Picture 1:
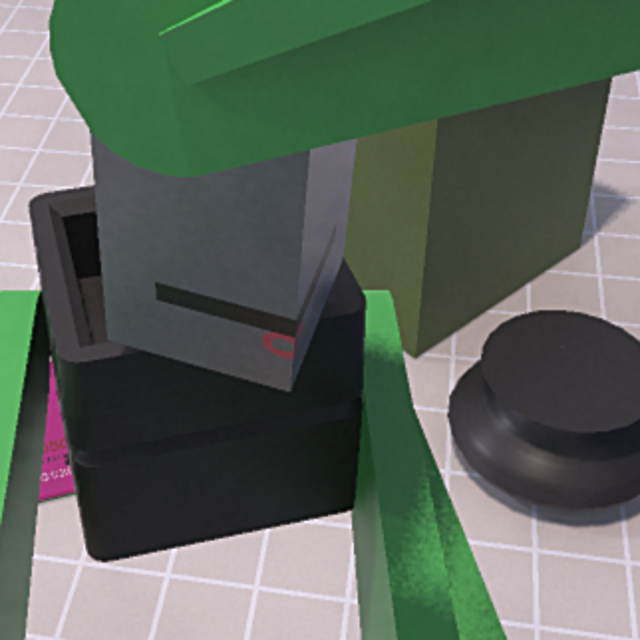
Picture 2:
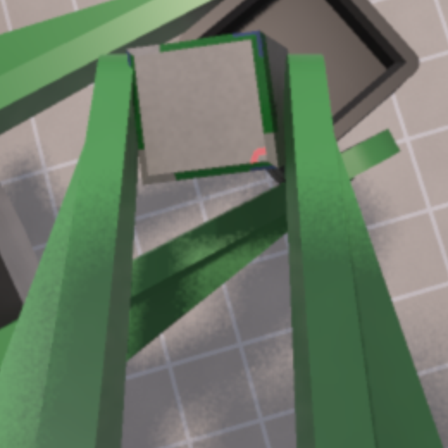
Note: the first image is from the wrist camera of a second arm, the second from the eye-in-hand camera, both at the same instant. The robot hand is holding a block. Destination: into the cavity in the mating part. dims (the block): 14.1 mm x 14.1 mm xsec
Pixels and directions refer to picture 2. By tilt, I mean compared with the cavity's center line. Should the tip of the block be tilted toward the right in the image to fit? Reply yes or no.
no

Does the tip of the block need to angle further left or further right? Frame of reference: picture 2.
Further left

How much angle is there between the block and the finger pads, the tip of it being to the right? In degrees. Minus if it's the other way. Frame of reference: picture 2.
+9

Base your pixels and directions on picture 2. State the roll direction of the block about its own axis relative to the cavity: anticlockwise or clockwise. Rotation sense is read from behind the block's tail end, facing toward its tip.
clockwise

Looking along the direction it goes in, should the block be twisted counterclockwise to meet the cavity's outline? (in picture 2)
Yes.

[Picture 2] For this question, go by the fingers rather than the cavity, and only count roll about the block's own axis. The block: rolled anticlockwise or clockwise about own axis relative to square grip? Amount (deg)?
8° anticlockwise

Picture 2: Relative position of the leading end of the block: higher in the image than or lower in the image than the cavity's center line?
lower

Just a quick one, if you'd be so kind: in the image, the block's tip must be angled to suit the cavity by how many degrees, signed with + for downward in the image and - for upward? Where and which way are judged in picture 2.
+7°

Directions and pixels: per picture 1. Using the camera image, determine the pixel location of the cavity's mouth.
[185, 248]

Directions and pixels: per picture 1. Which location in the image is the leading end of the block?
[229, 305]

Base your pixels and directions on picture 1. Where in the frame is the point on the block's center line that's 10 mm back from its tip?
[231, 211]

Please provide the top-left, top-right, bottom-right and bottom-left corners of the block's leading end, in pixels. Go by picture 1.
[182, 233], [327, 271], [281, 387], [124, 342]

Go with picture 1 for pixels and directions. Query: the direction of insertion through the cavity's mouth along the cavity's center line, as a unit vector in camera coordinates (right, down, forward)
[0.04, 0.83, 0.56]

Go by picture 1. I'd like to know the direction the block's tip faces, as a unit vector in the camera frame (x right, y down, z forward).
[0.00, 0.72, 0.70]

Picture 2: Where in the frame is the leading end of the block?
[243, 108]

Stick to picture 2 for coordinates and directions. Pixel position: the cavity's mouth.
[298, 53]

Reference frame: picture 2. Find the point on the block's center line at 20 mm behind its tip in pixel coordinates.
[221, 108]

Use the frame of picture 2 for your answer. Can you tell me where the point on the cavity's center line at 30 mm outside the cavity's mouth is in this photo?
[314, 4]

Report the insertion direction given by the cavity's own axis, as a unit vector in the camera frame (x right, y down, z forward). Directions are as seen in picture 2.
[0.01, 0.23, 0.97]

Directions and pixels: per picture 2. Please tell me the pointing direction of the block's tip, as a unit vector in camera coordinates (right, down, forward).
[0.15, 0.10, 0.98]

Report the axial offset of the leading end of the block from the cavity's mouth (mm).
1.7

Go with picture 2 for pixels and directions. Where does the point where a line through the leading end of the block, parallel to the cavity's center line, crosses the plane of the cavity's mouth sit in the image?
[243, 110]

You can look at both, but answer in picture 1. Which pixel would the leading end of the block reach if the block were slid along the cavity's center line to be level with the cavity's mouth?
[229, 323]
